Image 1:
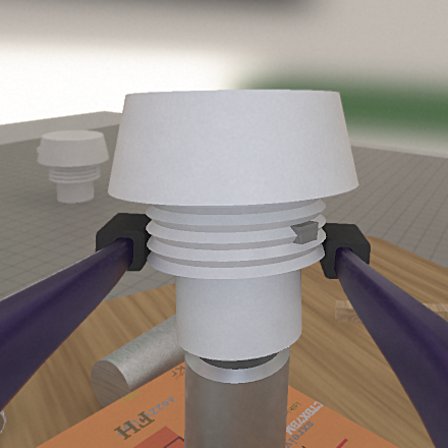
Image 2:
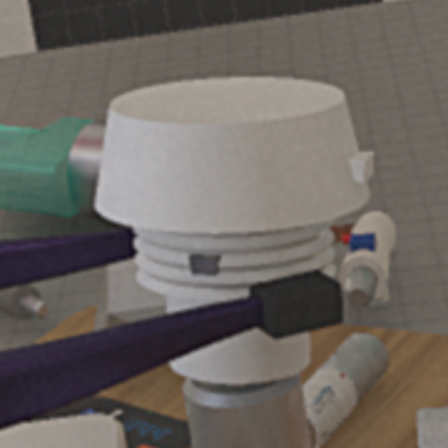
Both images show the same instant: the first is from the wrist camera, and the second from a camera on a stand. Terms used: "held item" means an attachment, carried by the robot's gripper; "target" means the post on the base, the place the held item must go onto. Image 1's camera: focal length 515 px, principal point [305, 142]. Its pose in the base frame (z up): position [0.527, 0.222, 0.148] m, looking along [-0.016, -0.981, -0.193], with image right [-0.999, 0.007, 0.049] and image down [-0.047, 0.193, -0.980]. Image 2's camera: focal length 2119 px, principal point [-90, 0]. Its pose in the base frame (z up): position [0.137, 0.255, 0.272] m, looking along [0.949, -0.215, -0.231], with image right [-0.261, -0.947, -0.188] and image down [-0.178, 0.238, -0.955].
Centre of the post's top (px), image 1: [238, 342]
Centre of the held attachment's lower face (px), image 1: [240, 331]
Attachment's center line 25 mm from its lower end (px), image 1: [238, 230]
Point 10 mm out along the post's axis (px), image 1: [239, 304]
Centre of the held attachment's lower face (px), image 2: [239, 361]
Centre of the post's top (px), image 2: [239, 372]
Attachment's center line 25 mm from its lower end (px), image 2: [233, 249]
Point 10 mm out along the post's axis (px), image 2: [232, 329]
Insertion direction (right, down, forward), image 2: [0.19, 0.95, 0.23]
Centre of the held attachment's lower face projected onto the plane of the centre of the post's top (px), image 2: [241, 372]
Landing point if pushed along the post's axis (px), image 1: [240, 341]

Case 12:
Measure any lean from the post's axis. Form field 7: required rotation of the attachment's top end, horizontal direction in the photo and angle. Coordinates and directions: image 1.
Right, 3°

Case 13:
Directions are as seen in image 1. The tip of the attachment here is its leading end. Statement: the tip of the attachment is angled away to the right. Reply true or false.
true

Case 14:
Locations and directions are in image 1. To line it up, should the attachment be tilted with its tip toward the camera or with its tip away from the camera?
Tilt it 8° with its tip away from the camera.

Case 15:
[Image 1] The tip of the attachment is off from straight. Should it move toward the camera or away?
away

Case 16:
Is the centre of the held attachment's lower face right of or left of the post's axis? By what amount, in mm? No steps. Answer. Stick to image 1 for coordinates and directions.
0 mm
